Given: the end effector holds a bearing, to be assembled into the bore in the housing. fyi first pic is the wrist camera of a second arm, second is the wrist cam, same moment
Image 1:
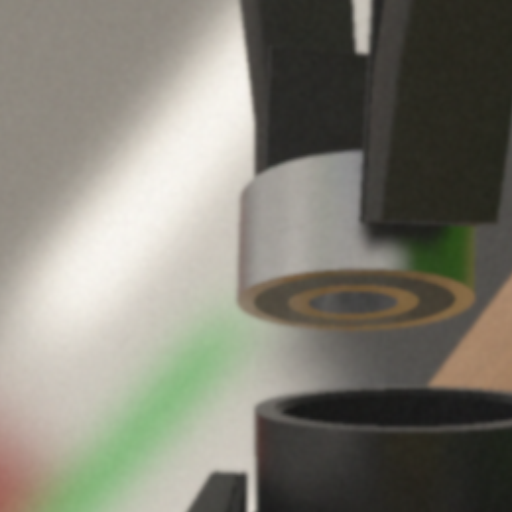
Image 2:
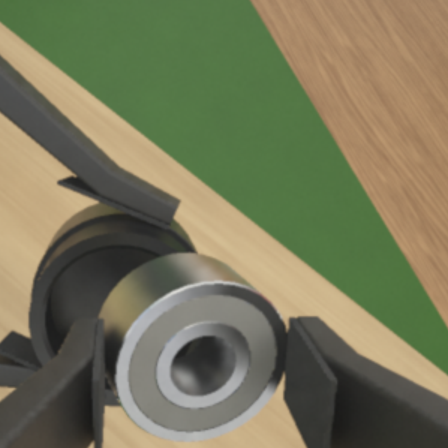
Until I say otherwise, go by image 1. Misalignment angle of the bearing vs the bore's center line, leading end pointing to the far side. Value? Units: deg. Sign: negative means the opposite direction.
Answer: -17
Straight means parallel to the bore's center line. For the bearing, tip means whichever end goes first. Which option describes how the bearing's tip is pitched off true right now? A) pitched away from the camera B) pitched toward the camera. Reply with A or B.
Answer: B
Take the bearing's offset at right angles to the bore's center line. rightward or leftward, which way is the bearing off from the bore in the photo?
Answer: leftward
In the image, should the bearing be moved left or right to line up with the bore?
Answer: Right
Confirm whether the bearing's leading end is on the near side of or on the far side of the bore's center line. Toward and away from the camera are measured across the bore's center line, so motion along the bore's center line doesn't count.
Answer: far side
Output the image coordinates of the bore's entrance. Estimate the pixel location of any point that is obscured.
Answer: x=404, y=405
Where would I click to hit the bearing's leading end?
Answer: x=352, y=303
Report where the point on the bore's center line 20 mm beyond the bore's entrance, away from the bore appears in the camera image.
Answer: x=407, y=252
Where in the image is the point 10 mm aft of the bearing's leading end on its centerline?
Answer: x=354, y=234
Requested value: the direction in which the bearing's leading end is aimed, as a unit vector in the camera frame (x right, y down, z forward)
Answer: [-0.03, 1.00, -0.06]
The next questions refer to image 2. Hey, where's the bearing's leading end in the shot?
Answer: x=175, y=331
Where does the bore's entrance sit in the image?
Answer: x=119, y=322
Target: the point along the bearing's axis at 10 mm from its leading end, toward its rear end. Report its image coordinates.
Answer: x=193, y=353
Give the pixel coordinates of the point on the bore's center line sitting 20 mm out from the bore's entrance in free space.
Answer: x=118, y=353
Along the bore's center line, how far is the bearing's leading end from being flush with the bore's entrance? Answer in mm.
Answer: 13.3 mm
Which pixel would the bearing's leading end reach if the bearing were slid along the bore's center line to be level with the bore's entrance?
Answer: x=171, y=312
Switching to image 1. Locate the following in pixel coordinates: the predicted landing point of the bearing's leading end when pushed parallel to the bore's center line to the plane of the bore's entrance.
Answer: x=352, y=396
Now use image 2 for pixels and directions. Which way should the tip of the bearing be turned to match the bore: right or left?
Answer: Right
